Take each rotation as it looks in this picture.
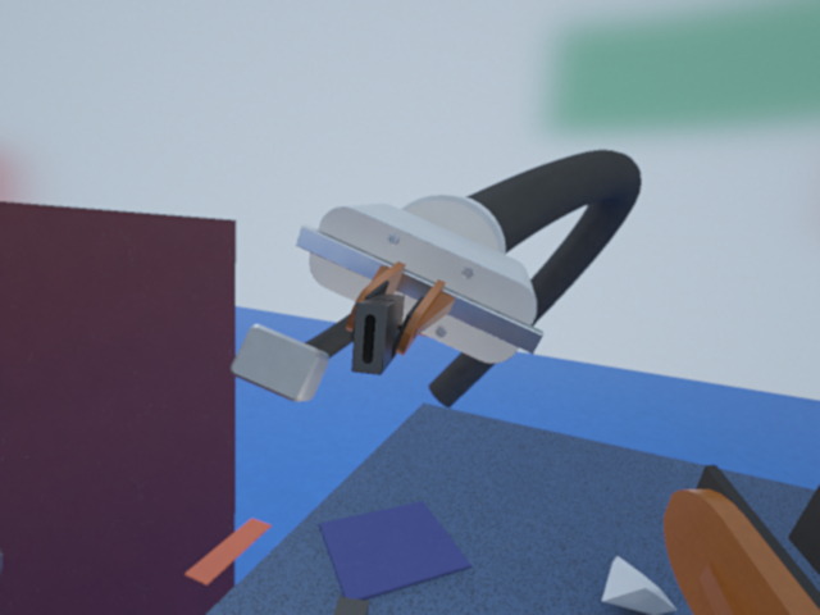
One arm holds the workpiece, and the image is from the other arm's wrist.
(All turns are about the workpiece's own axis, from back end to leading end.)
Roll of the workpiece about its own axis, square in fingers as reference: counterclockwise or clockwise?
Counterclockwise
